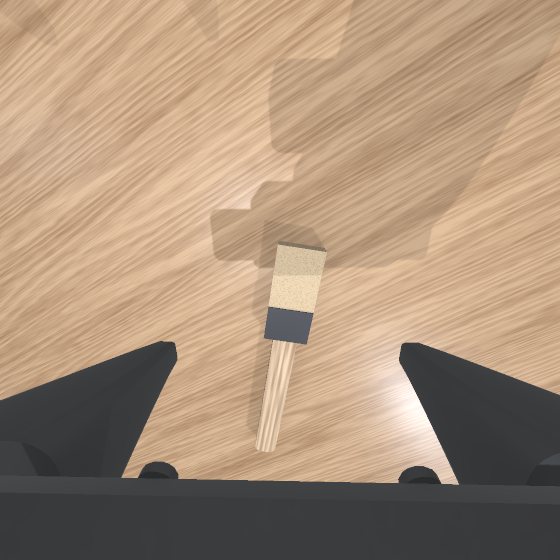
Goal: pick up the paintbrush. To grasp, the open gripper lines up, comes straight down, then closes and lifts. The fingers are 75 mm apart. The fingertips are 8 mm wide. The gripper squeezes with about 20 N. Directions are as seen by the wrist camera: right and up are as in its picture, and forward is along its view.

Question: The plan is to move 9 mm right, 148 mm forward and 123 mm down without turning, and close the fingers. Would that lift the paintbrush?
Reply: Yes
